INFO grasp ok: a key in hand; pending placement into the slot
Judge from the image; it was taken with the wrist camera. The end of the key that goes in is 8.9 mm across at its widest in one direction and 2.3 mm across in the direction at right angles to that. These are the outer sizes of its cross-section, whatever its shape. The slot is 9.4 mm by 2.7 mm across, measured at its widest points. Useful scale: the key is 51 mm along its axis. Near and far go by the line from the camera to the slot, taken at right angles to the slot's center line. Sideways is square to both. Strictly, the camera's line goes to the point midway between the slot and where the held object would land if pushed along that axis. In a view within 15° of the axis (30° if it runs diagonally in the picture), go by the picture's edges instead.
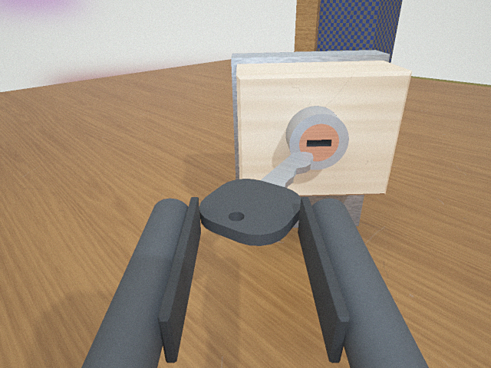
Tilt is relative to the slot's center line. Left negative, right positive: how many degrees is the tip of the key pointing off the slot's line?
28.0°
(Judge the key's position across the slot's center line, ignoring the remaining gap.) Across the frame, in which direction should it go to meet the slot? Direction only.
right
